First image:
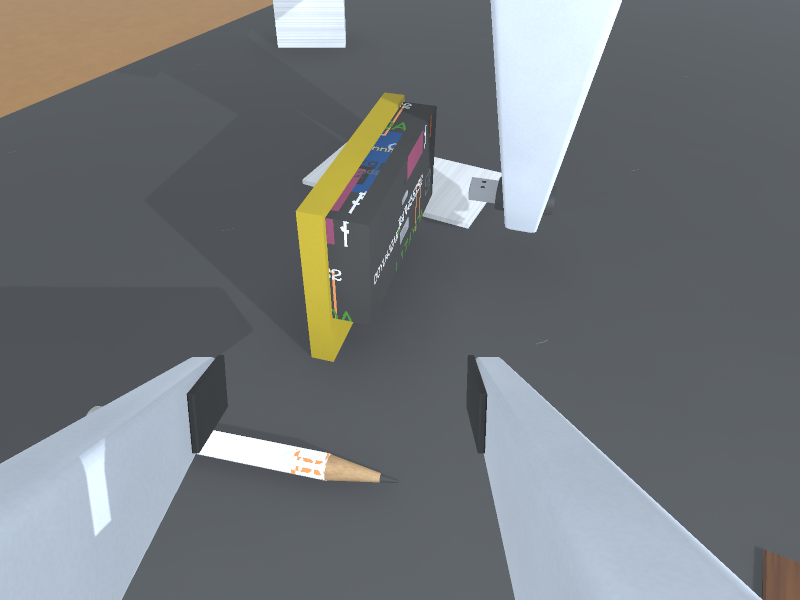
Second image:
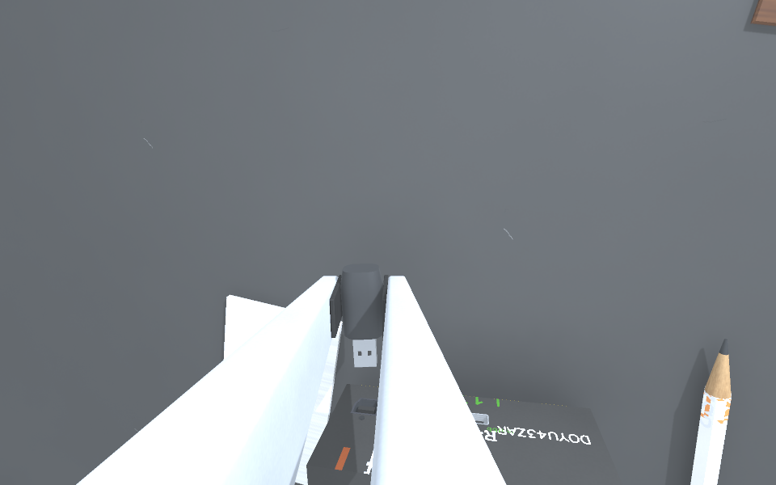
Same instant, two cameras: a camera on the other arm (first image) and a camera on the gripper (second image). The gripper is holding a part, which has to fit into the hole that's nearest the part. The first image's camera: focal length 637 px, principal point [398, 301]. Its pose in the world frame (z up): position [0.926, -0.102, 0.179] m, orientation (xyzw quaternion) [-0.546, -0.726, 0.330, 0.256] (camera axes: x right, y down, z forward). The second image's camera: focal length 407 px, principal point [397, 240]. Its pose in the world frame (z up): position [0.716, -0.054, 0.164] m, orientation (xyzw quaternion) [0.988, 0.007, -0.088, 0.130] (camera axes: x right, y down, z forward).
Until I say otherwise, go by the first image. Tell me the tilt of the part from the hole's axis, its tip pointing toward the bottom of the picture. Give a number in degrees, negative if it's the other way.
1

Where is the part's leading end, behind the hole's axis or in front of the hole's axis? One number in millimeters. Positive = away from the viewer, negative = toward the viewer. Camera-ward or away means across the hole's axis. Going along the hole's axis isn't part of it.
-1
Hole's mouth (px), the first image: [427, 182]
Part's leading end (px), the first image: [470, 189]
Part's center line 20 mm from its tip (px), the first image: [515, 195]
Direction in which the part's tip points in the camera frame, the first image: [-0.97, -0.17, 0.18]
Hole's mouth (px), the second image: [366, 406]
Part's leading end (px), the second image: [366, 361]
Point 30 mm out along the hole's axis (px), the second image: [364, 335]
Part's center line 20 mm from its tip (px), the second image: [363, 312]
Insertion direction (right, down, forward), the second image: [0.01, 0.97, 0.26]
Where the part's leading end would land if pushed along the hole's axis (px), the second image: [367, 407]
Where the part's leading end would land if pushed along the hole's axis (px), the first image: [427, 182]

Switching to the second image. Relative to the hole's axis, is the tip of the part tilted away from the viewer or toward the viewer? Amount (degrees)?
0°
